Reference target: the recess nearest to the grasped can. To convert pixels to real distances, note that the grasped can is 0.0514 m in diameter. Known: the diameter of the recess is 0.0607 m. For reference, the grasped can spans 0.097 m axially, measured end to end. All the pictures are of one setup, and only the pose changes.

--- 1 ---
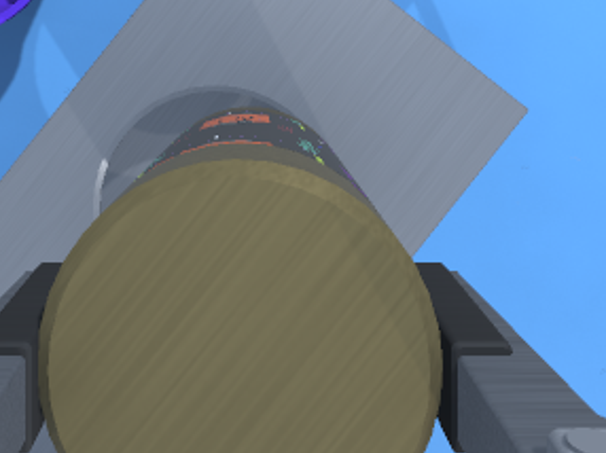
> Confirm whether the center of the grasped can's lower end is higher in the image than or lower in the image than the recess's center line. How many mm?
higher, 1 mm
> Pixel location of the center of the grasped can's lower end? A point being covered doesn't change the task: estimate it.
(250, 205)
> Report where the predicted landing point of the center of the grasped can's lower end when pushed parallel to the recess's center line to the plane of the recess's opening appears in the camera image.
(250, 204)

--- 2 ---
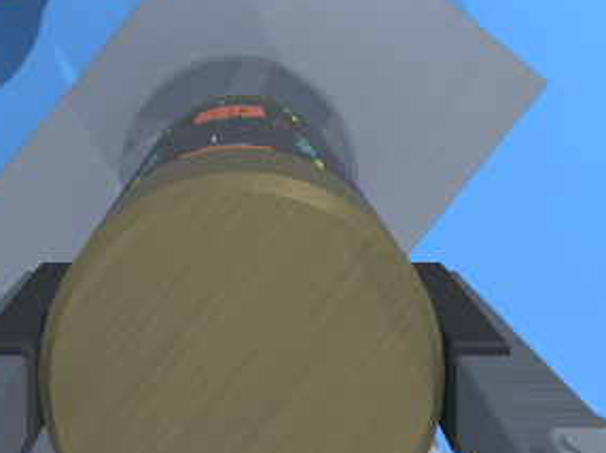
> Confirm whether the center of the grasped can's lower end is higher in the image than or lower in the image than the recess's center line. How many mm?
lower, 4 mm
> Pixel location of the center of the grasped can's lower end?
(241, 193)
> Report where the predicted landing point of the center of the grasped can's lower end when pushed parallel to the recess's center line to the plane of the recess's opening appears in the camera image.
(241, 191)

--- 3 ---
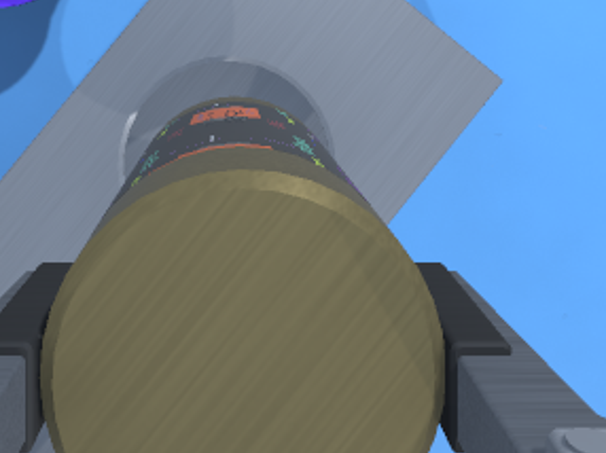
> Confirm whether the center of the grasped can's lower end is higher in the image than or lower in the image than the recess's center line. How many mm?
lower, 3 mm
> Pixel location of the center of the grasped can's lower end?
(234, 195)
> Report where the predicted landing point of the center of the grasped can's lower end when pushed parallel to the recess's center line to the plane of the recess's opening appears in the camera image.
(233, 175)

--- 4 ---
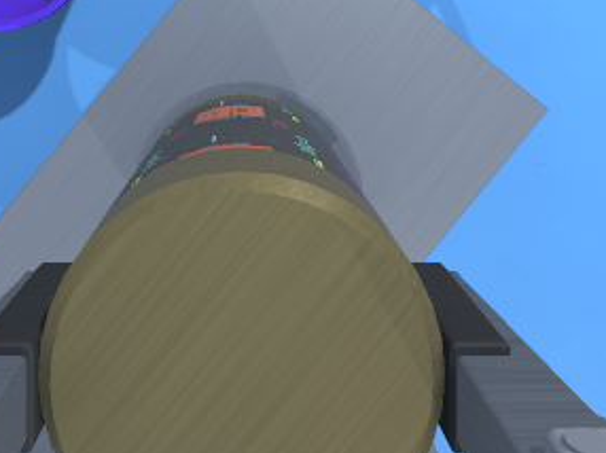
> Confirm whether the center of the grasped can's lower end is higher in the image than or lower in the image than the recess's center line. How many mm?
higher, 4 mm
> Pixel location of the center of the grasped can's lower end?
(241, 193)
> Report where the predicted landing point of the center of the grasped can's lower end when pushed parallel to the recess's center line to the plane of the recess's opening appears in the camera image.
(241, 185)

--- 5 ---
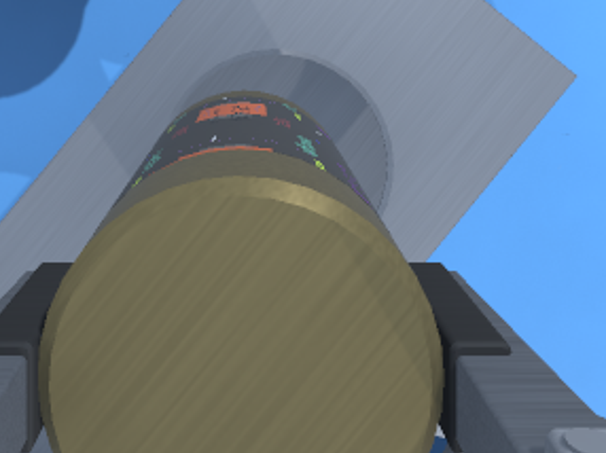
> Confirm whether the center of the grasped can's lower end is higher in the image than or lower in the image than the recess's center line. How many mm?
lower, 4 mm
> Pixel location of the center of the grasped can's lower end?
(244, 188)
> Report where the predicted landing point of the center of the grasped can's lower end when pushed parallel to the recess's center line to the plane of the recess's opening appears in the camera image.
(244, 180)

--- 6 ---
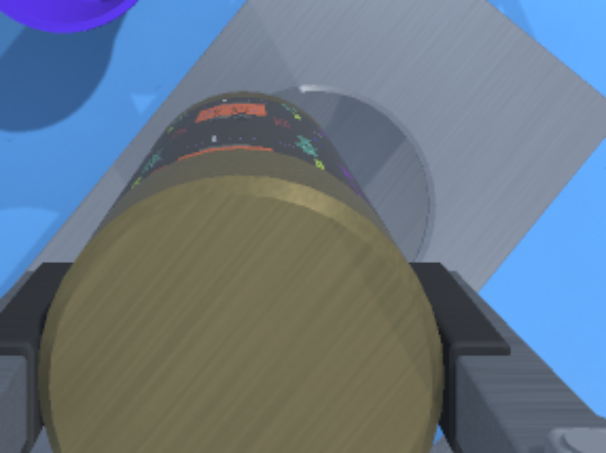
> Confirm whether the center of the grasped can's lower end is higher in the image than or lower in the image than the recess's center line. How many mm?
higher, 5 mm
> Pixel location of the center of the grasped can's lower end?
(244, 189)
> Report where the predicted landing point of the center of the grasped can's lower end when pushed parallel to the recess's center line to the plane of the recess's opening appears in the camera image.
(243, 185)

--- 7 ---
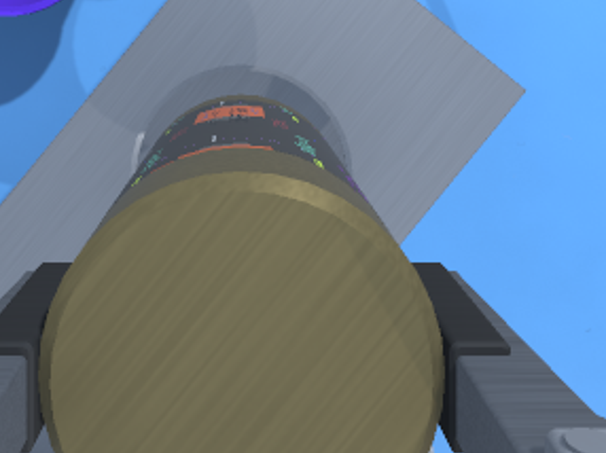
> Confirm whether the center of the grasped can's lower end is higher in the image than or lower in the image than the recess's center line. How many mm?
0 mm
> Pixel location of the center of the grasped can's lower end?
(241, 193)
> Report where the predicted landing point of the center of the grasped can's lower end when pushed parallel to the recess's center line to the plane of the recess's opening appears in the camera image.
(241, 175)

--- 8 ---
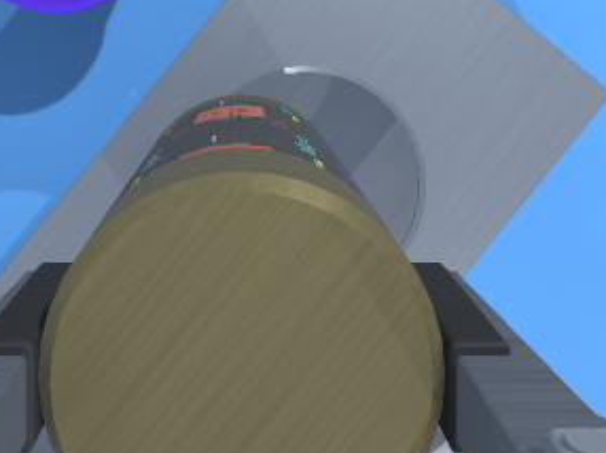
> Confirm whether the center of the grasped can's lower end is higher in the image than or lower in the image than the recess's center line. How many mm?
lower, 1 mm
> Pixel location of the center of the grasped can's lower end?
(241, 193)
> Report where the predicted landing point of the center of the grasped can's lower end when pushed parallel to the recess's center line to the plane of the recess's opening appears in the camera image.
(241, 188)
